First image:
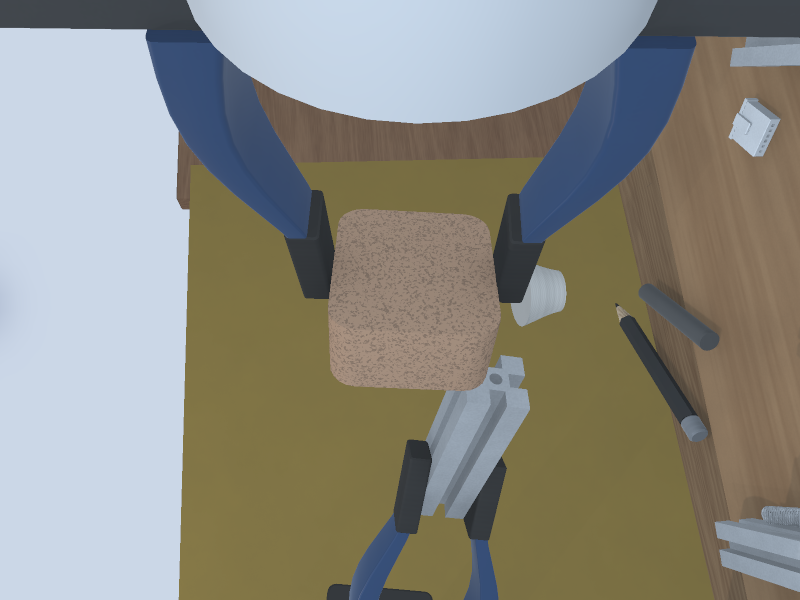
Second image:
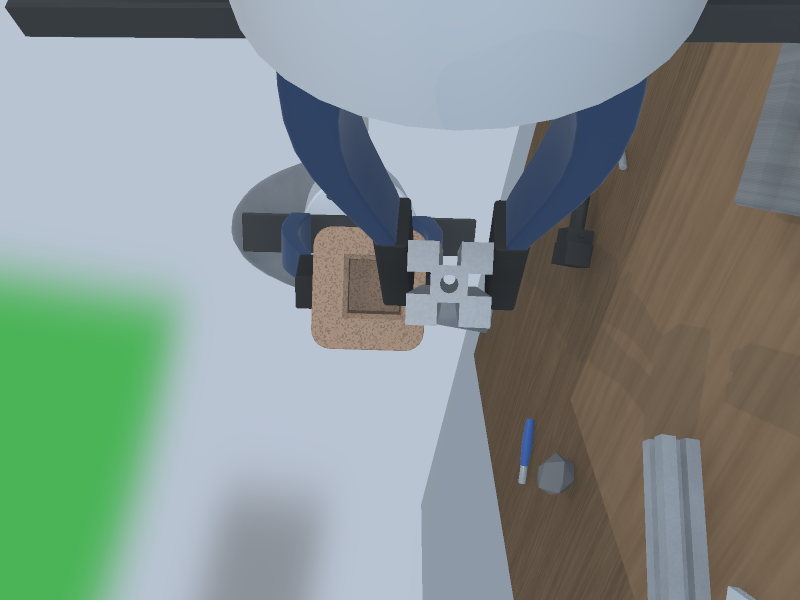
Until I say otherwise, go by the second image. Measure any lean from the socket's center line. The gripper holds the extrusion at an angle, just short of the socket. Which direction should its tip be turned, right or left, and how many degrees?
Left, 7 degrees

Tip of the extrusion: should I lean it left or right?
Left.

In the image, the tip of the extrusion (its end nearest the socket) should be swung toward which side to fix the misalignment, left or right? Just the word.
left

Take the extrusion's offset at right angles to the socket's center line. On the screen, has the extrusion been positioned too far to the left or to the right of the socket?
It has been positioned too far to the right.

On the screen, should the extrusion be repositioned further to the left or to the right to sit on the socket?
It should be repositioned further to the left.

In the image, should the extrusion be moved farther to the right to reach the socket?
No

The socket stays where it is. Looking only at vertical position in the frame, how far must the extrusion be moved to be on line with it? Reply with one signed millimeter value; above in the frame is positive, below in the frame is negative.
-3.6 mm
